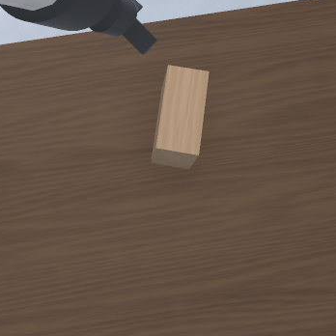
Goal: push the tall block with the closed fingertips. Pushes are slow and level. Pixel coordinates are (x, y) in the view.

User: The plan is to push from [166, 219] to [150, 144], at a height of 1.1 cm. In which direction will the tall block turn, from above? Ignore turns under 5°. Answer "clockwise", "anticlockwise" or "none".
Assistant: clockwise
